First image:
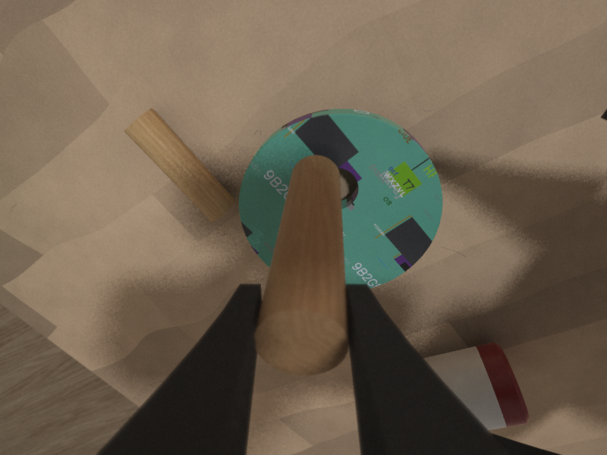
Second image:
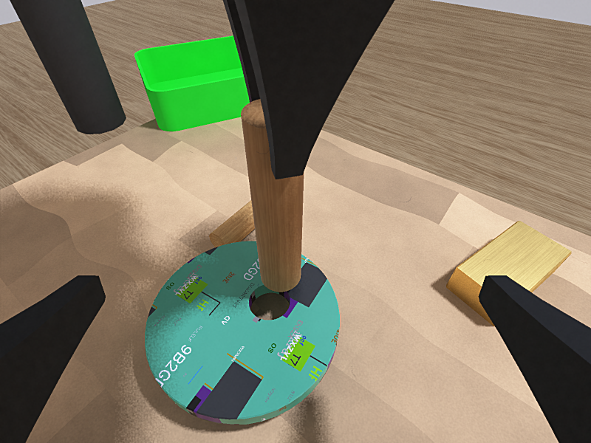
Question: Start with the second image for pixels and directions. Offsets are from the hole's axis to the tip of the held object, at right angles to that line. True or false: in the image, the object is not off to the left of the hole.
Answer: True

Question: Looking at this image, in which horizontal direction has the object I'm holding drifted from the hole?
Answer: To the right.

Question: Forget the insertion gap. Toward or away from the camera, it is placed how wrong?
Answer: Too far away from the camera

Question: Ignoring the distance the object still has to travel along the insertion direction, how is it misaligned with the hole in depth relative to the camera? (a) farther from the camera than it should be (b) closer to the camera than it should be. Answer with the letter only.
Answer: a

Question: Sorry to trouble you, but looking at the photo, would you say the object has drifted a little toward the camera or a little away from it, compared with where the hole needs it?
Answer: away
